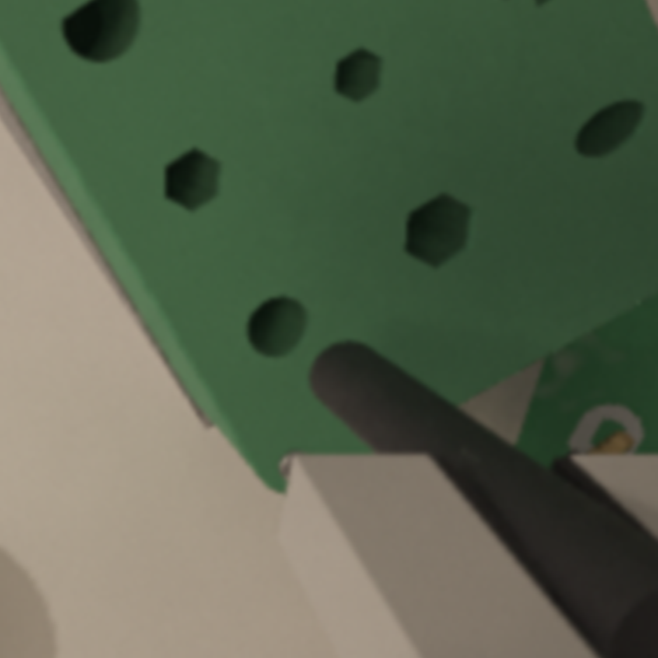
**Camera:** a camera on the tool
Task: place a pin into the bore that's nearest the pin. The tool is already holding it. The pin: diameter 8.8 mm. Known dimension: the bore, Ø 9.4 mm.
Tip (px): (345, 375)
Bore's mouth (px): (278, 327)
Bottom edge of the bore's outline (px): (275, 357)
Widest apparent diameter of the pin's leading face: 75 px
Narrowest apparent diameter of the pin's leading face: 66 px
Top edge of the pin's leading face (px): (349, 340)
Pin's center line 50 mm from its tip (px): (568, 553)
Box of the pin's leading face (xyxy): [308, 340, 382, 409]
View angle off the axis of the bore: 24°
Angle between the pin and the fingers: 11°
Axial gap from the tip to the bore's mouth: 27.7 mm
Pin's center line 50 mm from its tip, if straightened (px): (596, 559)
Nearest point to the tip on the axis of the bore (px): (353, 382)
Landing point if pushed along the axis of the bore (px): (271, 320)

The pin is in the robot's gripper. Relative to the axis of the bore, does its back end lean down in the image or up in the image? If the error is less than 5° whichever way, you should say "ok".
ok

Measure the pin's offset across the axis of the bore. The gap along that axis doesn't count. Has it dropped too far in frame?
No

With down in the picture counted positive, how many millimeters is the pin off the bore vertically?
-1.0 mm

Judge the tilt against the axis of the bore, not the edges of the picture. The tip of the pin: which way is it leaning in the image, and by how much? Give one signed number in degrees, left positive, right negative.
-3°

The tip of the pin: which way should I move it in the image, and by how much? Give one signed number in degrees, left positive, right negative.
3°
